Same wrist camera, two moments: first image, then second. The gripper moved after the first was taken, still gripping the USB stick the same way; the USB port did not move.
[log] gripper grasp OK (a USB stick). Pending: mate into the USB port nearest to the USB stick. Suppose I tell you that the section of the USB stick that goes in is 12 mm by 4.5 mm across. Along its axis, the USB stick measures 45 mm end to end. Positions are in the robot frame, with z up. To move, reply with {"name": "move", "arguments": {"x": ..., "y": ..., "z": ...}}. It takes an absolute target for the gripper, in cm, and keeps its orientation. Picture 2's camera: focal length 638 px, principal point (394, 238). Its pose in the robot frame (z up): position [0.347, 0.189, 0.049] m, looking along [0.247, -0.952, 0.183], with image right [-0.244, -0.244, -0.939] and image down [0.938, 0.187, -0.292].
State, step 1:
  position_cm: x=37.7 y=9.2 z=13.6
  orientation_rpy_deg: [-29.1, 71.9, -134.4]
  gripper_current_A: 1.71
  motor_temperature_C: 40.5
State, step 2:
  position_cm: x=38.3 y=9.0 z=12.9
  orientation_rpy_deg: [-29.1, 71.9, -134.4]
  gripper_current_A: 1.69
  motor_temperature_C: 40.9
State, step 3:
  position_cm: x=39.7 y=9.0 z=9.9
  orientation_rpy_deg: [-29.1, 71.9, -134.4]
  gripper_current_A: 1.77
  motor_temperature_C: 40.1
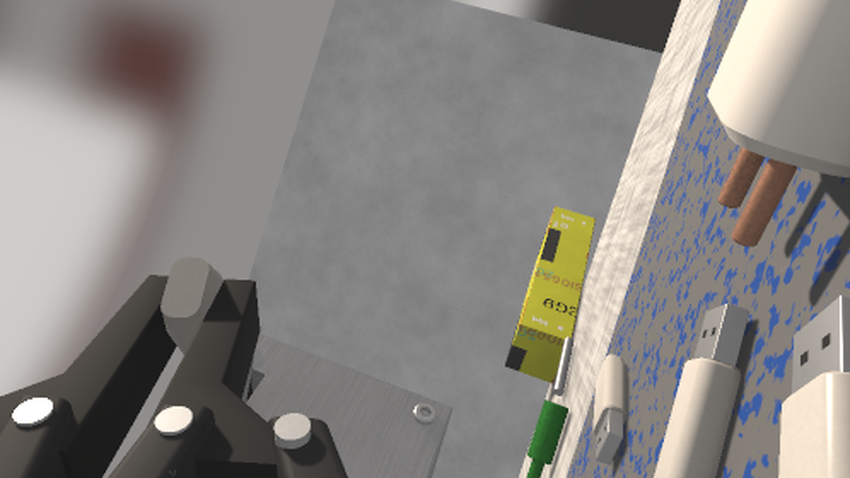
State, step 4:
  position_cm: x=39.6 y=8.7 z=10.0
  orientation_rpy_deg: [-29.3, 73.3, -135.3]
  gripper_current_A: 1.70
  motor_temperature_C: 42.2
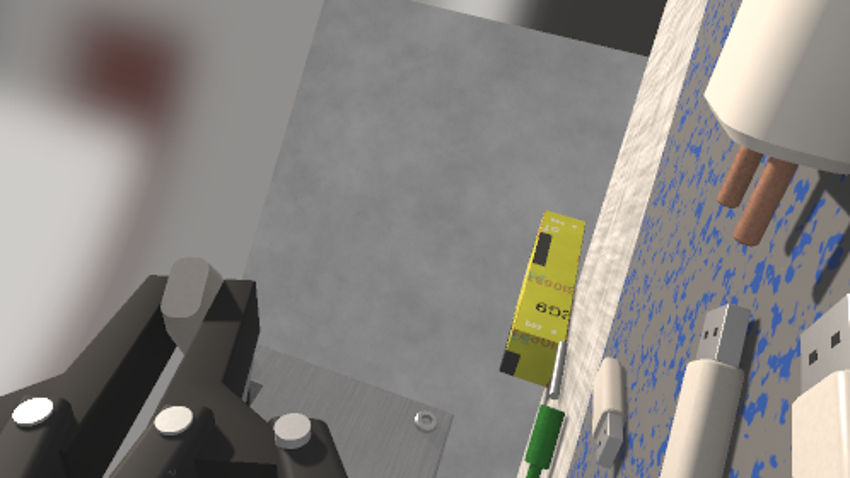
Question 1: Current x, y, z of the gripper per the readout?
x=39.6 y=8.7 z=10.0
